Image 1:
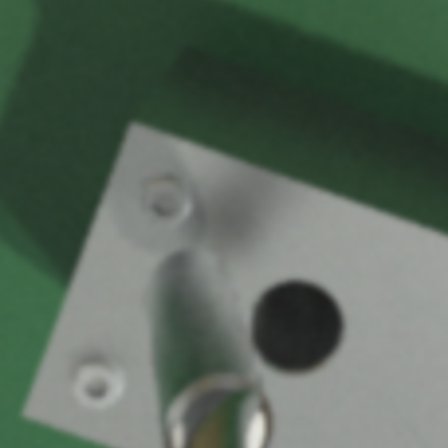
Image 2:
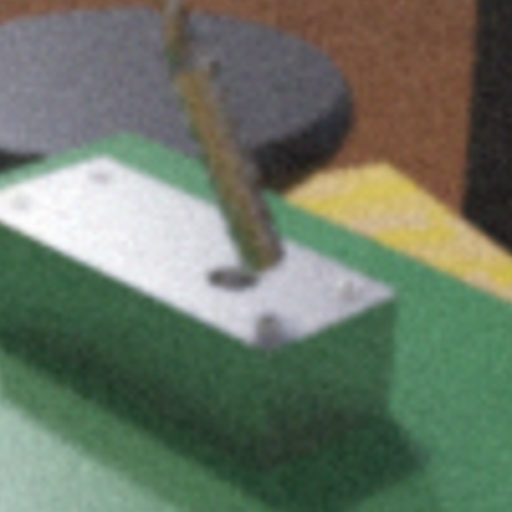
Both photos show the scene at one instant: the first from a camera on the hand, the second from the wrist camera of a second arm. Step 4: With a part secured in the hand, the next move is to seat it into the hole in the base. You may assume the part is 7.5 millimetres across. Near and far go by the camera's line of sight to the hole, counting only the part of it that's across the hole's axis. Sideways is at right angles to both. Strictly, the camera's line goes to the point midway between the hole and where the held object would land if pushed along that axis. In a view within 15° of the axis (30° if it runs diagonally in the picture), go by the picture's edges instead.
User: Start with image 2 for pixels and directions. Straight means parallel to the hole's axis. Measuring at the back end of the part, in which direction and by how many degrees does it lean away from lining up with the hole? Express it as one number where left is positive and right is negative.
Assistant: +18°
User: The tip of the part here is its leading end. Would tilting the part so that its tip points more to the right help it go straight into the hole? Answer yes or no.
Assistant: no
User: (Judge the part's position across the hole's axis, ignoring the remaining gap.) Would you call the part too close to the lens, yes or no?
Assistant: Yes
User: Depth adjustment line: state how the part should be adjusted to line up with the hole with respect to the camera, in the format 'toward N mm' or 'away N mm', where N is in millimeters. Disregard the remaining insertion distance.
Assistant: away 9.3 mm
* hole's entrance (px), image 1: x=295, y=327
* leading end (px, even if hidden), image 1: x=187, y=291
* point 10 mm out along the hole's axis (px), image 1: x=275, y=382
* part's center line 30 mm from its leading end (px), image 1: x=213, y=407
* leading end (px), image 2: x=263, y=265
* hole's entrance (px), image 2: x=233, y=278
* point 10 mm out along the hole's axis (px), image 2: x=234, y=220
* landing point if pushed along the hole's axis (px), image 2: x=262, y=306
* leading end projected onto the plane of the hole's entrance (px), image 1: x=205, y=257
